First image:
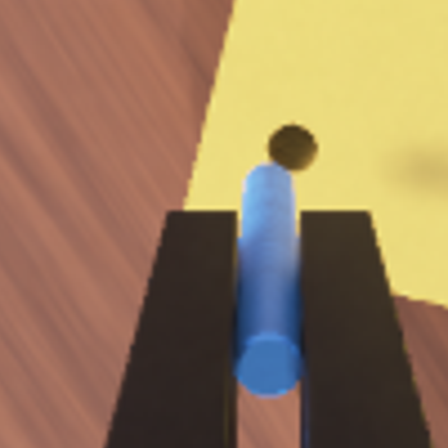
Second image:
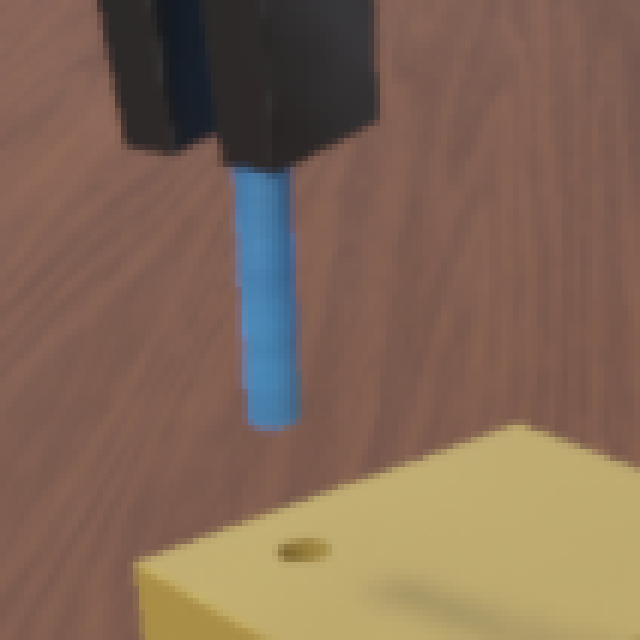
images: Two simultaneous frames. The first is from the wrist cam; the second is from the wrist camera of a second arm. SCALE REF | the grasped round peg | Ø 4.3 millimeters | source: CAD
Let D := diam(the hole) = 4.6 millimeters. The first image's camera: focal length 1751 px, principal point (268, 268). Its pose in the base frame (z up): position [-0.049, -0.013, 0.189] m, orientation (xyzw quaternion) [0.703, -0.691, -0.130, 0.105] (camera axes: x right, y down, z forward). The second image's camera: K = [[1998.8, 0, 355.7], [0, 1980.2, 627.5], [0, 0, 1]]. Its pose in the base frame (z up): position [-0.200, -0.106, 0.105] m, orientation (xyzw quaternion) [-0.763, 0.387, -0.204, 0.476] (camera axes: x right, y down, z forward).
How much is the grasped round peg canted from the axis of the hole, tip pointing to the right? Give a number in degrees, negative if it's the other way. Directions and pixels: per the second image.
-2
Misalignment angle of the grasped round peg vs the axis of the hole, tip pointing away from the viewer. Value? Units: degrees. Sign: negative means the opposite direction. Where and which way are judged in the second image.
1
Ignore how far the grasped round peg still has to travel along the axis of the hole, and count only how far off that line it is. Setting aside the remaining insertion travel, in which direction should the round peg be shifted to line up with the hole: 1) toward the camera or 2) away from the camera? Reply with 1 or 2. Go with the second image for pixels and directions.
1
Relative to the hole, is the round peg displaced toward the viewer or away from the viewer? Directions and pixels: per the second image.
Away from the viewer
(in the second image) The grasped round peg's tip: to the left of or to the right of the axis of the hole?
left
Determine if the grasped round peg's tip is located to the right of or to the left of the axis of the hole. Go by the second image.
left
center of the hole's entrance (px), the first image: (292, 148)
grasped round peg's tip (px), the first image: (268, 186)
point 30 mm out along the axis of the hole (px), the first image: (282, 255)
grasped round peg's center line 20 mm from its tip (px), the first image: (268, 264)
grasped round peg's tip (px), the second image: (275, 420)
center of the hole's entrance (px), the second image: (304, 550)
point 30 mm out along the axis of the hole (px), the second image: (275, 186)
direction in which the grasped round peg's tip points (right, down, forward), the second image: [0.03, 0.87, 0.48]
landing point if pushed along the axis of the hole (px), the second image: (285, 547)
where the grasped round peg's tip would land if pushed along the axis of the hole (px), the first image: (273, 151)
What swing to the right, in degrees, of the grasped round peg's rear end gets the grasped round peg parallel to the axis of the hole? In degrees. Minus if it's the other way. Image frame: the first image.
-2
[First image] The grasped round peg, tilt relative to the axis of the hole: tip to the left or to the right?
left
